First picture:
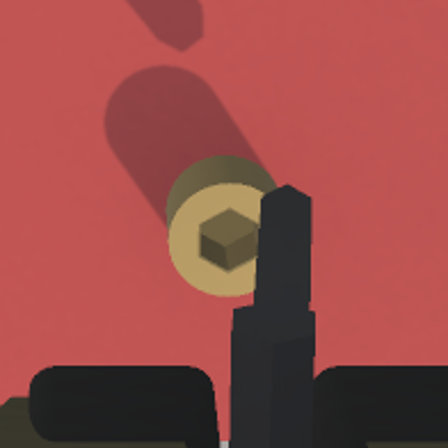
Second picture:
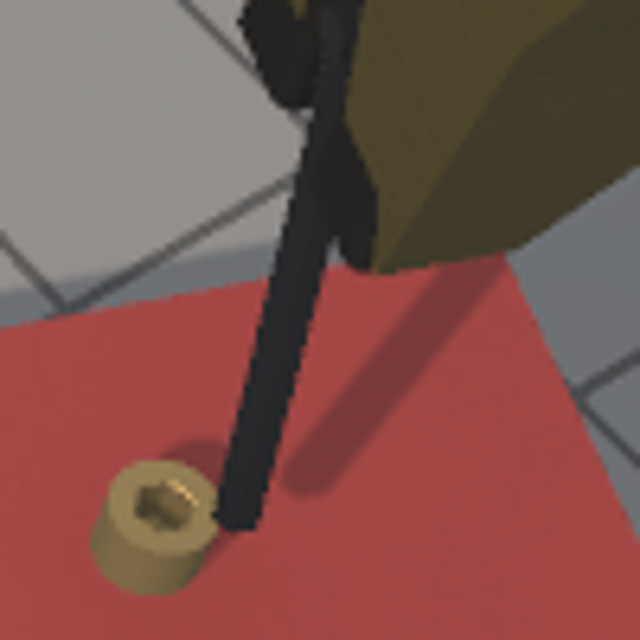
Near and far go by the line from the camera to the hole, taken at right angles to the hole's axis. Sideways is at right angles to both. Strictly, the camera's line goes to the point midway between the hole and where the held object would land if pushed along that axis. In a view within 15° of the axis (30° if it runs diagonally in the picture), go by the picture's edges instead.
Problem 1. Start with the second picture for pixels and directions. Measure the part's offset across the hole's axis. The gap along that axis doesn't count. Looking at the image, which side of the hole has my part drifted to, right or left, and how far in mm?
Right, 4.2 mm

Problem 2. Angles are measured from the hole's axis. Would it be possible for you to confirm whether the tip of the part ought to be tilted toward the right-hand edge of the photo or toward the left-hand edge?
It ought to be tilted toward the left-hand edge.

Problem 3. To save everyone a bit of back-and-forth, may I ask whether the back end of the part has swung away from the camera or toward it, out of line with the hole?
Away
